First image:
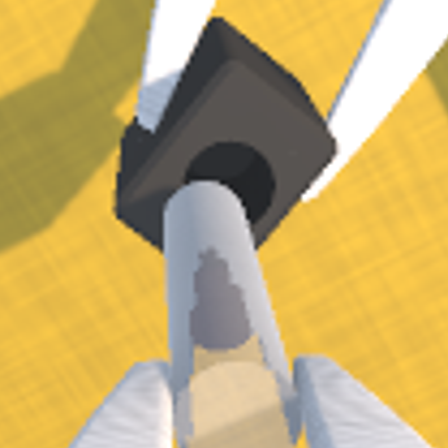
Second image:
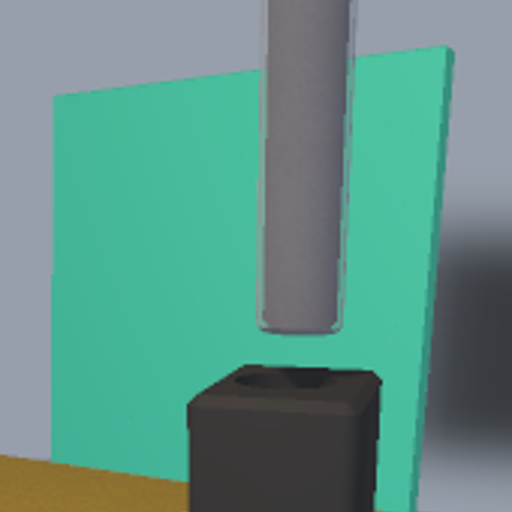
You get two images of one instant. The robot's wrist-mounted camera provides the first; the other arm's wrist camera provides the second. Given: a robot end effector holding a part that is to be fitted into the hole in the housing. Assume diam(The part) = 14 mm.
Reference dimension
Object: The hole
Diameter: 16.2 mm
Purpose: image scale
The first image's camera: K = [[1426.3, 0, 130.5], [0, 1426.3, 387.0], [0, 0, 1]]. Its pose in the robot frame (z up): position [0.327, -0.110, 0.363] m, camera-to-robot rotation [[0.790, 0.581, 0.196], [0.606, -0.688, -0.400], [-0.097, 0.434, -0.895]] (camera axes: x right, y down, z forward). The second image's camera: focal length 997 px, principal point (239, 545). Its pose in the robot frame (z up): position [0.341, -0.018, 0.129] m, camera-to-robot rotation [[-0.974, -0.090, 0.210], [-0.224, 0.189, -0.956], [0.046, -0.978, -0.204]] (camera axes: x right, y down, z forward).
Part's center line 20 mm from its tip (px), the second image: (303, 199)
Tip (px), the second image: (299, 330)
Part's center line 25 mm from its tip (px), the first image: (210, 257)
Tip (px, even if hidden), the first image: (203, 220)
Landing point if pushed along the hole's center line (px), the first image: (202, 210)
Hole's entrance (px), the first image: (228, 187)
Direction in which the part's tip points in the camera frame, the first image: [0.01, -0.34, 0.94]
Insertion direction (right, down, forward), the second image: [-0.01, 0.95, 0.32]
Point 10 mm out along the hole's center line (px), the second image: (287, 316)
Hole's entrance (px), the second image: (285, 380)
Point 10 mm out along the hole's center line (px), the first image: (231, 200)
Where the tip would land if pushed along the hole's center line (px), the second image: (298, 375)
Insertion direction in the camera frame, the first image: [0.02, -0.35, 0.94]
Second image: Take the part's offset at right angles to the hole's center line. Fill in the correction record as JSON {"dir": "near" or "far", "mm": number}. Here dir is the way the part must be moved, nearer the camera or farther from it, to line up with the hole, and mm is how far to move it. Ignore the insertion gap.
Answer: {"dir": "near", "mm": 5.8}
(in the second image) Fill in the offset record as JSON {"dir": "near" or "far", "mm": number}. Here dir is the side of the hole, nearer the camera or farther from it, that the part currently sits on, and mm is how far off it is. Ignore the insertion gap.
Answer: {"dir": "far", "mm": 5.8}
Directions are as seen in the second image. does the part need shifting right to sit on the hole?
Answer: no
